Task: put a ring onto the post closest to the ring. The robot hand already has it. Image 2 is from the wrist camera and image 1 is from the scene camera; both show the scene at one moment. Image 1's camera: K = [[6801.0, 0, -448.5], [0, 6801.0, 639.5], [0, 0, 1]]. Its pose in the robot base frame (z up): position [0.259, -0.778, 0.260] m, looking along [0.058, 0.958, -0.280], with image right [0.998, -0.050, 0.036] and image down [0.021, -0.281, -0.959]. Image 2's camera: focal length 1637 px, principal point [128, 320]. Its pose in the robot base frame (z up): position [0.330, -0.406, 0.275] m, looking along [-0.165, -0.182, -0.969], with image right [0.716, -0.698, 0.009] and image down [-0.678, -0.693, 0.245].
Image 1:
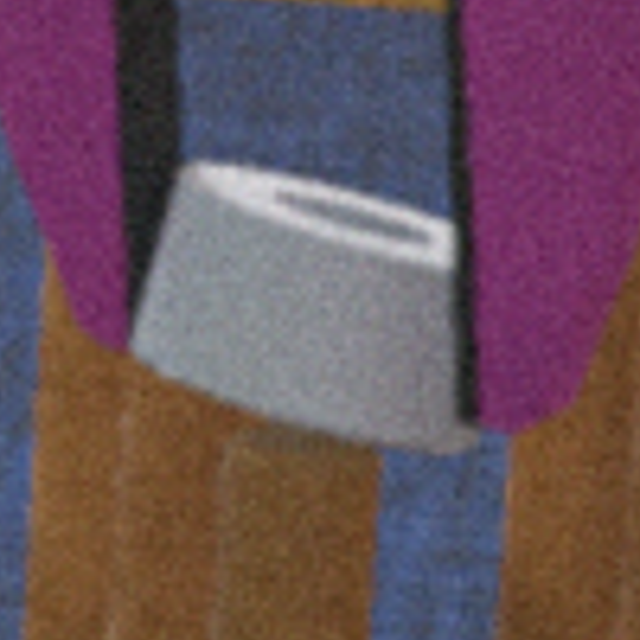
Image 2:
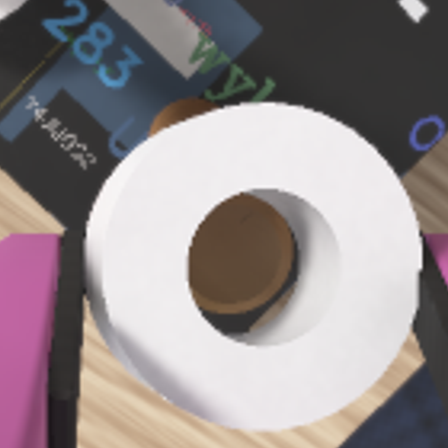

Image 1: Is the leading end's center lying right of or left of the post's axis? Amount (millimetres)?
0.2 mm left
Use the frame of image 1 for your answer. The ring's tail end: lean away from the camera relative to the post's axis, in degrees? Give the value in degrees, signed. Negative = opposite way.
+4
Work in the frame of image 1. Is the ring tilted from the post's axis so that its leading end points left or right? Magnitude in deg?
12° left
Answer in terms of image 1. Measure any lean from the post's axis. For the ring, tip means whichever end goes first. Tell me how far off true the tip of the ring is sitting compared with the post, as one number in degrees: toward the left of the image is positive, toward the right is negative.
12°
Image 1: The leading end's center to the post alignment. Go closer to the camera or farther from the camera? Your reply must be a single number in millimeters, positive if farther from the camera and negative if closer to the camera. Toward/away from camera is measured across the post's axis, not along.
0.0
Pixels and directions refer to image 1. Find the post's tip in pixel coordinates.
[304, 438]
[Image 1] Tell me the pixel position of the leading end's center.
[302, 397]
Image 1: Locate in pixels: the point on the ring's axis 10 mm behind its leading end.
[356, 219]
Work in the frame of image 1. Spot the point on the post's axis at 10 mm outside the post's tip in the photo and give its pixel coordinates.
[316, 257]
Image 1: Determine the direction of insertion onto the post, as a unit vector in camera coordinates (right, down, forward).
[-0.04, 0.96, 0.28]
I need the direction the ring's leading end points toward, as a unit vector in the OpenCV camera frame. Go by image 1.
[-0.26, 0.94, 0.22]
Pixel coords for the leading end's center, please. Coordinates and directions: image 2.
[229, 263]
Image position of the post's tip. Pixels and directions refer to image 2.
[230, 254]
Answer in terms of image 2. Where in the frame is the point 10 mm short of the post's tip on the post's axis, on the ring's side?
[241, 288]
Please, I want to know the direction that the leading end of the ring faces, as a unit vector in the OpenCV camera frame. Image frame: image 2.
[-0.14, -0.06, 0.99]
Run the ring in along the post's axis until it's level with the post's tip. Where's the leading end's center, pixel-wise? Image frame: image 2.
[227, 256]
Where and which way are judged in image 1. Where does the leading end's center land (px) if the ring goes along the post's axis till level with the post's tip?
[300, 438]
